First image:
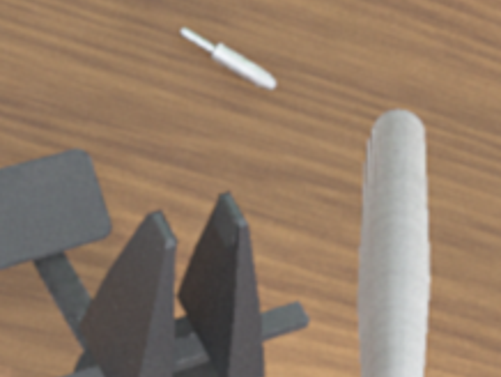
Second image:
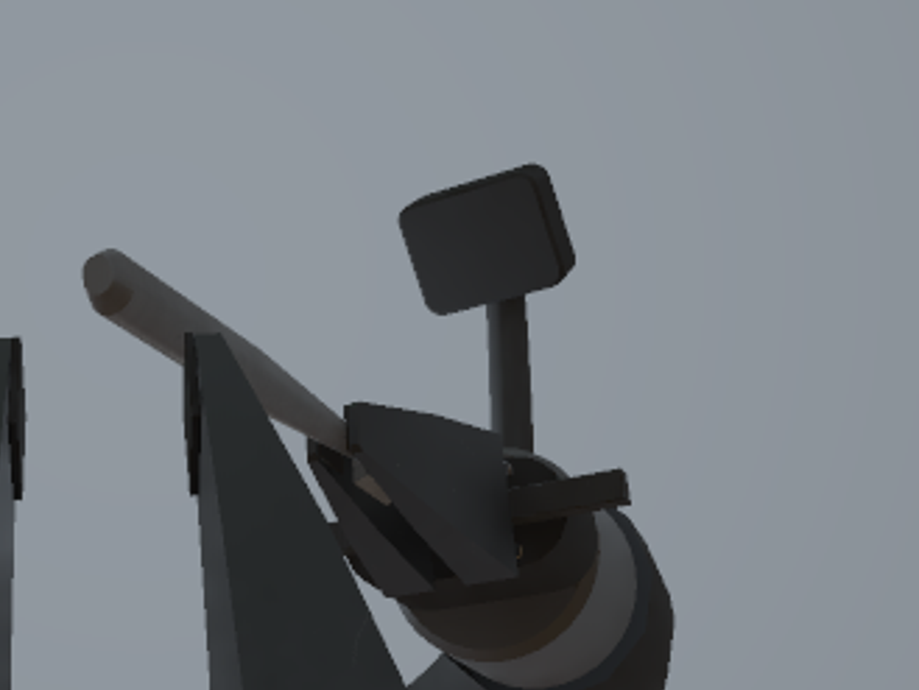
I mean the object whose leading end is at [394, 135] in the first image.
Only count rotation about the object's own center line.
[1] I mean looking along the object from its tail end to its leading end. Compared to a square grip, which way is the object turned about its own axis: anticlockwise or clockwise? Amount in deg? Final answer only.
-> 20 degrees clockwise
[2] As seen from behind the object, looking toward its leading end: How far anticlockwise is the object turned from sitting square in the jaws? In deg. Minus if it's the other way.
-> -20
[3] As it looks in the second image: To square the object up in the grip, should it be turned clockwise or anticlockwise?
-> clockwise
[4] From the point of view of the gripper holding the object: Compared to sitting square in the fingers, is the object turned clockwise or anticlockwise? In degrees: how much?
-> 20 degrees clockwise
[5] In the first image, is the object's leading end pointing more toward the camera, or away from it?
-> away
